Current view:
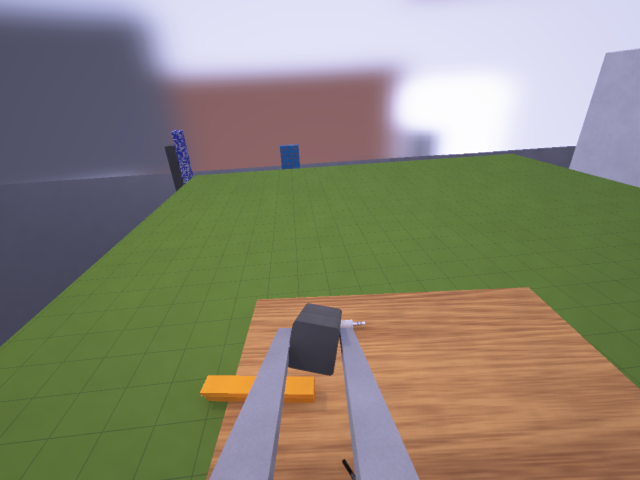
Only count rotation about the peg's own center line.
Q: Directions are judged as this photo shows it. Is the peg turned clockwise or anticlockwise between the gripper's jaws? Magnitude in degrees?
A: clockwise, 8°
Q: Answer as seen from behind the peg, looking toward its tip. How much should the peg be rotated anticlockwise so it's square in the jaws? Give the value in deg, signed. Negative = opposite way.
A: 8
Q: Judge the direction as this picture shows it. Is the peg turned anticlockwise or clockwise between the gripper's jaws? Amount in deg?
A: clockwise, 8°
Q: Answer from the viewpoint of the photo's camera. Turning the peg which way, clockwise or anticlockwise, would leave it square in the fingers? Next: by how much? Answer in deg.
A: anticlockwise, 8°
